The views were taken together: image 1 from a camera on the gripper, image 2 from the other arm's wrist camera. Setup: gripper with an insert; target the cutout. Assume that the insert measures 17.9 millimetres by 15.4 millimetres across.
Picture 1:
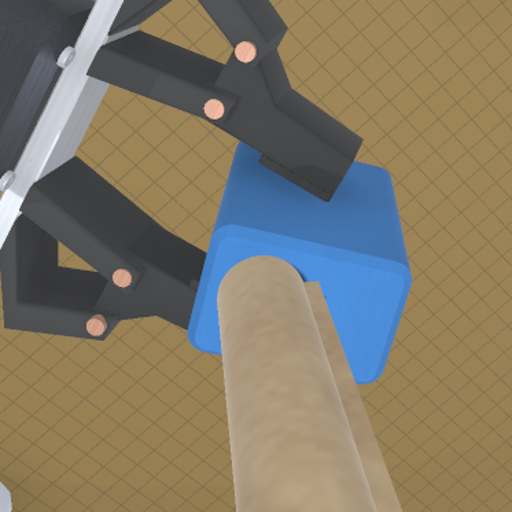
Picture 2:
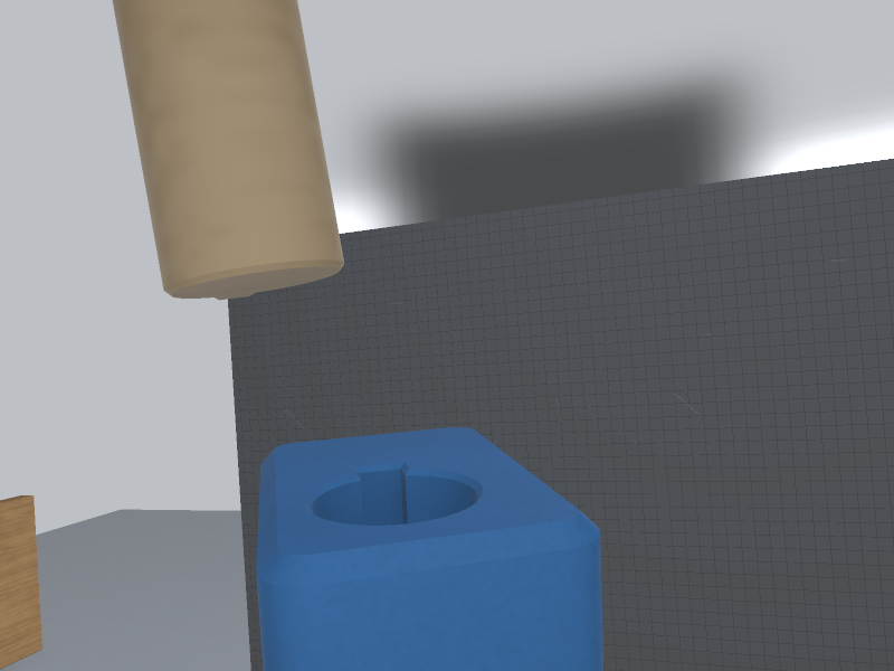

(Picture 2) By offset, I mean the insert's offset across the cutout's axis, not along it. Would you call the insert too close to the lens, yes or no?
Yes

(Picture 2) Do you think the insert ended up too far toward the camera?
Yes

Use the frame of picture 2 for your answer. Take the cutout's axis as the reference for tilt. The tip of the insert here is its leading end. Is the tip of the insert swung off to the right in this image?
Yes.

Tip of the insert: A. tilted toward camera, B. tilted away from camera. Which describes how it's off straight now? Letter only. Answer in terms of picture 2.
A

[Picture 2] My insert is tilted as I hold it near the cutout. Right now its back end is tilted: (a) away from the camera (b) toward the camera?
a

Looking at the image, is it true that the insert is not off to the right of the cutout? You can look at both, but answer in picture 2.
Yes
